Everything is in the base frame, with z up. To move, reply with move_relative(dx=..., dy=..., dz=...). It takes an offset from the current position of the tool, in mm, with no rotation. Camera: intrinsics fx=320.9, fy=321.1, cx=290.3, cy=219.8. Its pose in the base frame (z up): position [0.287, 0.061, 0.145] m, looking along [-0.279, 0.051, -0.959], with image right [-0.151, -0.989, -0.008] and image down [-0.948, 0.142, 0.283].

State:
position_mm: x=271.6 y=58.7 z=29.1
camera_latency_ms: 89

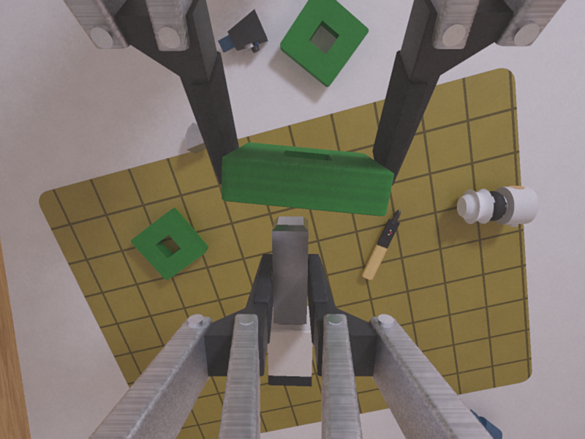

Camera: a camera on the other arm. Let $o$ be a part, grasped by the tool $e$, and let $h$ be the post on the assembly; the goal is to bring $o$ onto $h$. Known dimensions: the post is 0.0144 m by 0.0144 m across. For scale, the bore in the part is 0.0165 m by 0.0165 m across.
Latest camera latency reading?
89 ms
